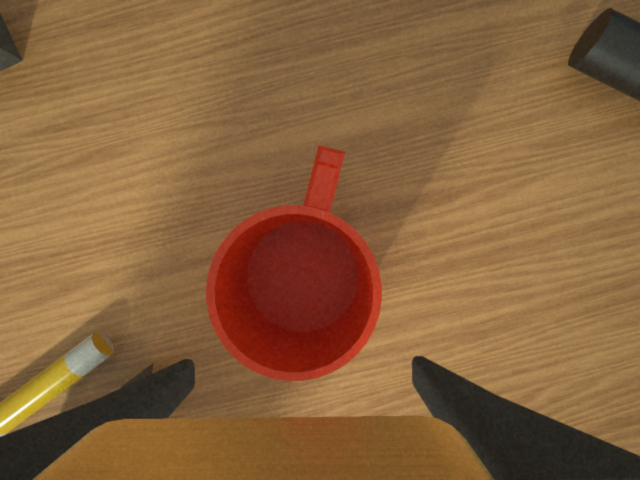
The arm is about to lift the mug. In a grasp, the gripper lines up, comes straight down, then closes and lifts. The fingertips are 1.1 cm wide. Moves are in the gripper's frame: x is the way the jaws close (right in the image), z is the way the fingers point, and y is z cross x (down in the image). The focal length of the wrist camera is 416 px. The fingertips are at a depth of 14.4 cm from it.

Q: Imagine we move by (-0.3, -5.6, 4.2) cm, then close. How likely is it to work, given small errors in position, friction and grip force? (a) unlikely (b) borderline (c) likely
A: b

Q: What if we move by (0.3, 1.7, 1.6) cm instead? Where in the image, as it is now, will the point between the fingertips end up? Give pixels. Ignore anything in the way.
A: (314, 402)

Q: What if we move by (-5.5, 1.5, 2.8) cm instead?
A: (174, 389)

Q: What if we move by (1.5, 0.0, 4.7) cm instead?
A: (340, 339)

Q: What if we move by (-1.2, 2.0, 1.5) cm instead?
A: (274, 413)

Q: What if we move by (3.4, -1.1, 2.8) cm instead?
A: (389, 323)

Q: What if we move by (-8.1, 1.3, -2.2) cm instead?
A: (26, 444)

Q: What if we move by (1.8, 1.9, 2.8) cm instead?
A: (351, 396)

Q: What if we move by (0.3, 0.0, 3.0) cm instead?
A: (313, 349)
